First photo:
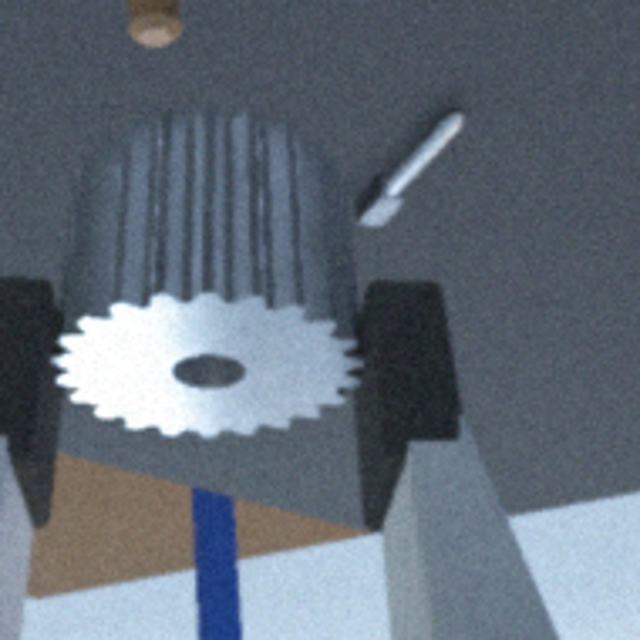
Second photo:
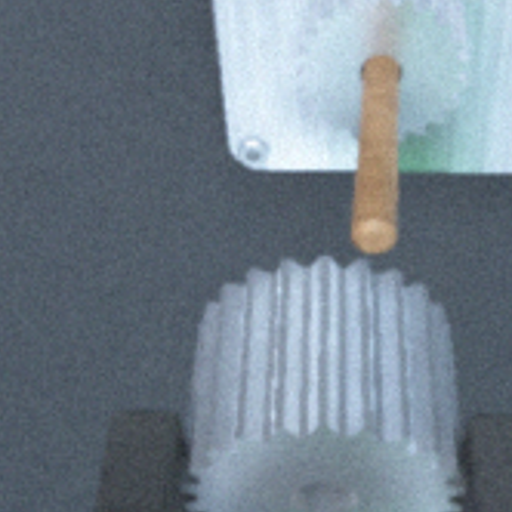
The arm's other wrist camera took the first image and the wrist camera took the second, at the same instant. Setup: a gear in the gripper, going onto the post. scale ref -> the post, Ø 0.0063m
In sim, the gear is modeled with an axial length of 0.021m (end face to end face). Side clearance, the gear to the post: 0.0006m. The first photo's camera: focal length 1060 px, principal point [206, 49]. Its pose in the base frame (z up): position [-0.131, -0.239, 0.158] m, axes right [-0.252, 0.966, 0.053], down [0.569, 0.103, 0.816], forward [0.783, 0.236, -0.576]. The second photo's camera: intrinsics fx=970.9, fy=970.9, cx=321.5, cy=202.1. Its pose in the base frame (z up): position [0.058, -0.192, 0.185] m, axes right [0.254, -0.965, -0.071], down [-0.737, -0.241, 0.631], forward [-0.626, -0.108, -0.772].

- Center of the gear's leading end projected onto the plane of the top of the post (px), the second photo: [334, 228]

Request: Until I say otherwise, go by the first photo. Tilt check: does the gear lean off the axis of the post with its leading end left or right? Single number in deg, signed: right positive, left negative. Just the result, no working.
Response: 3
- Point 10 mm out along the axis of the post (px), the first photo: [157, 108]
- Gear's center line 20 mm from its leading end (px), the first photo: [208, 360]

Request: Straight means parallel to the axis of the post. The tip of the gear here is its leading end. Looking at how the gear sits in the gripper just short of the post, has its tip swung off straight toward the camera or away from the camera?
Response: Its tip has swung 8° away from the camera.

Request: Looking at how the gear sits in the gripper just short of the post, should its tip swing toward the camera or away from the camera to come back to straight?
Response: Its tip should swing 8° toward the camera.
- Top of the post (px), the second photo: [373, 242]
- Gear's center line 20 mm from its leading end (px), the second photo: [323, 488]
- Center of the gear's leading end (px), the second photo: [324, 336]

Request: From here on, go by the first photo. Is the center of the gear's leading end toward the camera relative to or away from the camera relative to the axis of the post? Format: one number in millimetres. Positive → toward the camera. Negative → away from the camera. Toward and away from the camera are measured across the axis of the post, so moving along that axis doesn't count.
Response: -2.3

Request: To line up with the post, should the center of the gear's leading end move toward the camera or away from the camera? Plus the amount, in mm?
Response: Toward, 2.3 mm
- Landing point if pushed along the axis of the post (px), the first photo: [200, 46]
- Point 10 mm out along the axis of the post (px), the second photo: [371, 293]

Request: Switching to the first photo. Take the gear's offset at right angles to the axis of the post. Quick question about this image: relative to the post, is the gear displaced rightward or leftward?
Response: It's displaced rightward.

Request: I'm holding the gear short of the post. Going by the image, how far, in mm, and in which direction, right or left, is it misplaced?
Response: 5.4 mm, right
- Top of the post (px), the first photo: [155, 37]
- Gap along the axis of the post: 20.2 mm
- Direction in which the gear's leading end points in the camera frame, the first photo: [0.01, -0.73, 0.68]
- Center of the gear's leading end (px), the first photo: [209, 194]

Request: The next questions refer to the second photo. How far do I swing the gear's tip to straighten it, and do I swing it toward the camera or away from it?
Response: 8°, away from the camera

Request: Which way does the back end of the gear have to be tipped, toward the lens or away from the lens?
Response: Toward the lens

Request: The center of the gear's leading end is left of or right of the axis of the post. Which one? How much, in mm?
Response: Left, 5.5 mm

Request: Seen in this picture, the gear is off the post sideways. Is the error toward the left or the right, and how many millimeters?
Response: Toward the left, 5.5 mm

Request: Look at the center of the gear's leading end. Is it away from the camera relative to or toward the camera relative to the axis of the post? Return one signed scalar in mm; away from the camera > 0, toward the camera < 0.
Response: -2.1

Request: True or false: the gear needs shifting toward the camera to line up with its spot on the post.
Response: False
